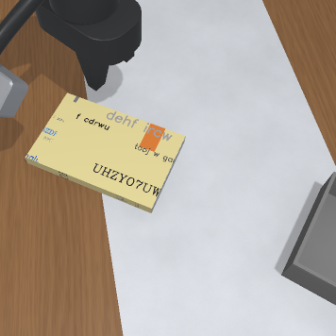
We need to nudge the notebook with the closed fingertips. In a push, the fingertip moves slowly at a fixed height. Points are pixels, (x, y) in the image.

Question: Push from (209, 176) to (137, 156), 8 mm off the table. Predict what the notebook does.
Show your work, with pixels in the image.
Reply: In the image, it goes mostly left.
The center of mass is at (106, 149).
The push's line passes through the center of mass.
Pushing left, through the center of mass, slides it with almost no turn.
Answer: It slides along with almost no turn.
